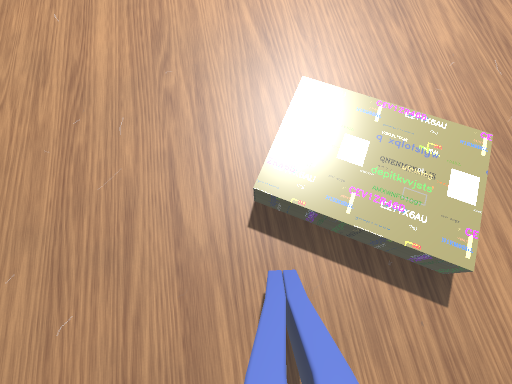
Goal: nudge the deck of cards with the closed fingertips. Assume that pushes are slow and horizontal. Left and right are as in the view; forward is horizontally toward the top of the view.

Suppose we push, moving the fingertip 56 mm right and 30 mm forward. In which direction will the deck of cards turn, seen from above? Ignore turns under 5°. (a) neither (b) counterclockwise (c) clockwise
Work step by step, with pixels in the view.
The push goes from (282, 285) to (396, 219).
In the view, it goes mostly right.
The center of mass is at (368, 168).
The push's line passes below the center of mass.
Pushing right, below the center of mass, turns it counterclockwise.
Answer: b

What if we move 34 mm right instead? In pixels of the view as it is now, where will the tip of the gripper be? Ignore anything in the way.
(357, 285)

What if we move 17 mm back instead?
(283, 327)
